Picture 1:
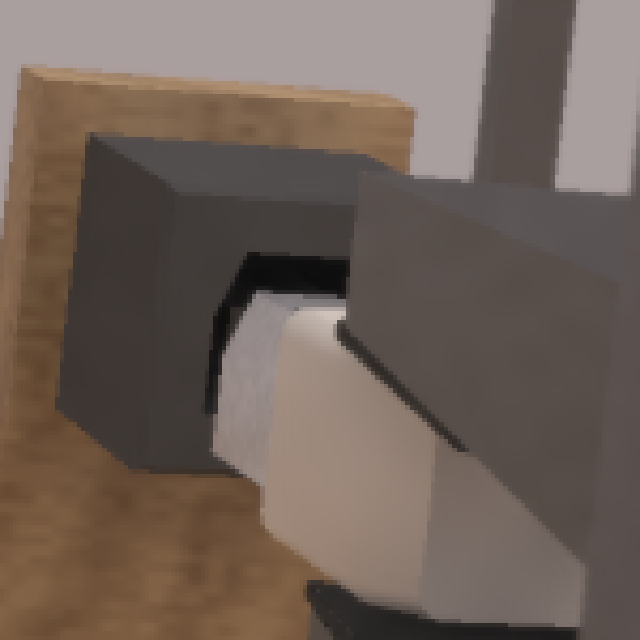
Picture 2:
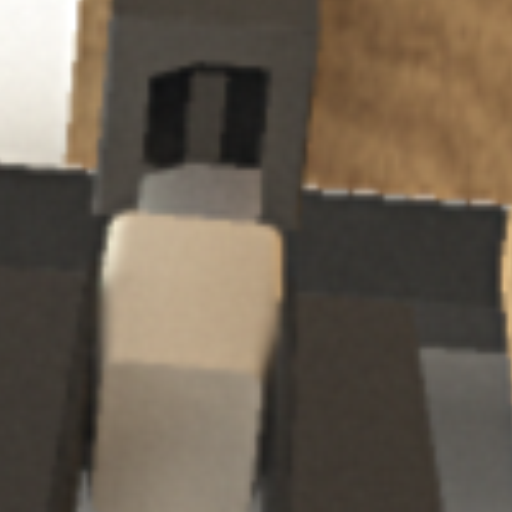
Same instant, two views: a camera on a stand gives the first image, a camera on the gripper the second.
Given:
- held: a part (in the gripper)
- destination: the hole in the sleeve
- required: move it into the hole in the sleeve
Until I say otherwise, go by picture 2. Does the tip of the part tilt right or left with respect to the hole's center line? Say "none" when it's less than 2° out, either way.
none
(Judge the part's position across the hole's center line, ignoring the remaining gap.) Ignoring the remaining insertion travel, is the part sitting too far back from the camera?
Yes.
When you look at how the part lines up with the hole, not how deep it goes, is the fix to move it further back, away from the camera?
No
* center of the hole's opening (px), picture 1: (298, 337)
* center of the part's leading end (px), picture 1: (304, 375)
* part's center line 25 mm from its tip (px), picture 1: (490, 489)
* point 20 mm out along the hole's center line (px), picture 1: (436, 430)
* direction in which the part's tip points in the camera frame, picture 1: [-0.31, -0.07, 0.95]
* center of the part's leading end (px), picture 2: (197, 222)
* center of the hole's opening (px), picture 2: (205, 124)
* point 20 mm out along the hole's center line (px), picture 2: (200, 245)
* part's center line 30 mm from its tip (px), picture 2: (176, 438)
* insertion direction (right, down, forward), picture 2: [-0.08, -0.34, 0.94]
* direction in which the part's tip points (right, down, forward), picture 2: [-0.06, -0.33, 0.94]
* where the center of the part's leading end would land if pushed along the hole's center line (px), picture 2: (200, 164)
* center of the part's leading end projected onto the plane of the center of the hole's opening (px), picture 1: (241, 332)
